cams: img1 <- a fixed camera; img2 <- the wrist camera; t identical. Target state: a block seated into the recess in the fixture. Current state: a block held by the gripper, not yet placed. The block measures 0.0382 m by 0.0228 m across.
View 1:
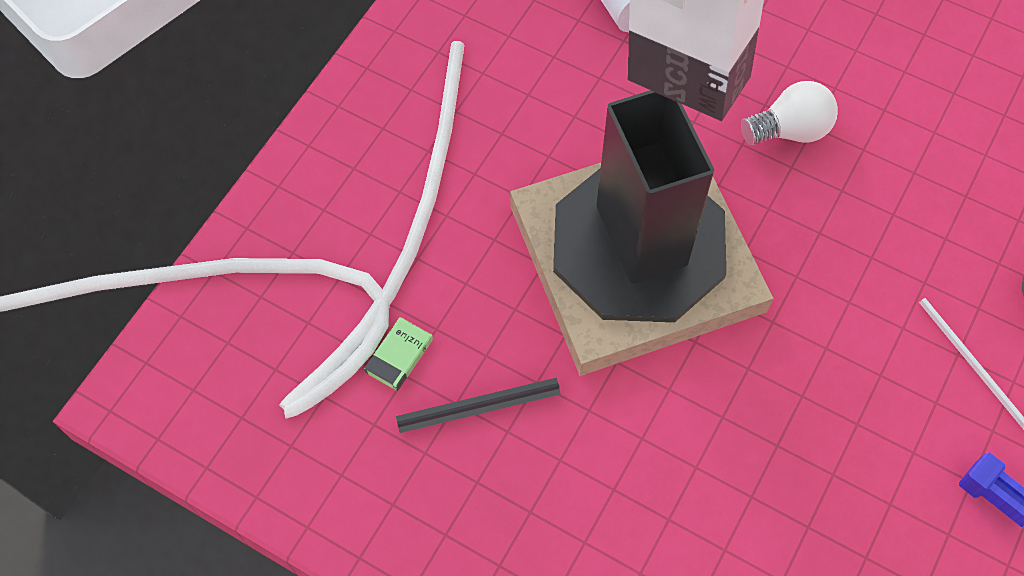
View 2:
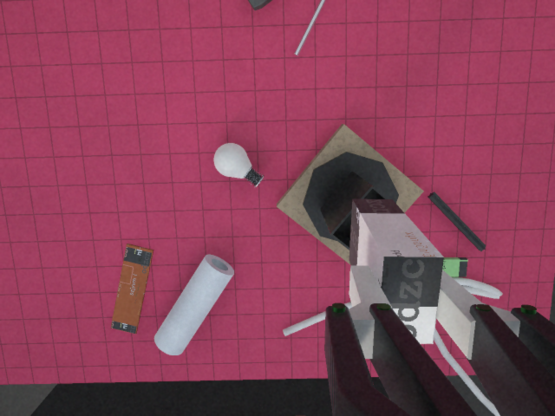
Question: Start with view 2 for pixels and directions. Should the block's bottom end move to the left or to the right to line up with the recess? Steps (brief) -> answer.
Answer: Tip at (370, 230), recess at (366, 223)
Gap along the axis ≈ 36.3 mm
Pushed straight in, it lands at (358, 216)
Its miss has a component of 8.0 px to the left
Scale that way ≈ 1.49 px/mm
Offset = 8.0 / 1.49 = 5.4 mm
Final answer: Right
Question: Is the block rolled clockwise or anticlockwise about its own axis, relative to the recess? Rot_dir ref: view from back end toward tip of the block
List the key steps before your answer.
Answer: Across its tip, its midline runs from (351, 230) to (388, 230)
Matched to the recess, that would run from (356, 219) to (383, 241)
So it's rolled about 38° anticlockwise
Final answer: Anticlockwise
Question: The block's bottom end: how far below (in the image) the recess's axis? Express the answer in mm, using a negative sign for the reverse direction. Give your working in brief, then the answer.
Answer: Tip at (370, 230), recess at (366, 223)
Gap along the axis ≈ 36.3 mm
Pushed straight in, it lands at (358, 216)
Its miss has a component of 6.9 px toward the top of the picture
Scale that way ≈ 1.44 px/mm
Offset = 6.9 / 1.44 = 4.8 mm
Final answer: -4.8
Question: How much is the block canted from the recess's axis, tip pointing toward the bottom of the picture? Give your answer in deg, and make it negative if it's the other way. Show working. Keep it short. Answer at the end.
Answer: Tip at (370, 230)
50 mm back along its center line: (389, 265)
If it were straight, that would be at (391, 257)
The difference has a component of 8.0 px toward the bottom of the picture
At about 2.01 px/mm, that's 8.0 / 2.01 = 4.0 mm
Its back end leans asin(4.0 / 50) = 5° that way, so its tip points toward the top of the picture
Final answer: -5
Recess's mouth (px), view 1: (660, 137)
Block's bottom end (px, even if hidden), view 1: (688, 79)
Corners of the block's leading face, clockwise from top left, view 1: (658, 39), (748, 78), (721, 120), (629, 80)
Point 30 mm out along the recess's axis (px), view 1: (668, 93)
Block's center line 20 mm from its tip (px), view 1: (692, 43)
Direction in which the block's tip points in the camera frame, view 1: [0.07, 0.47, 0.88]
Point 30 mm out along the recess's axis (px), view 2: (376, 235)
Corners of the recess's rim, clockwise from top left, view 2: (372, 188), (400, 211), (360, 256), (332, 234)
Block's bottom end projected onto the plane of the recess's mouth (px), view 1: (677, 133)
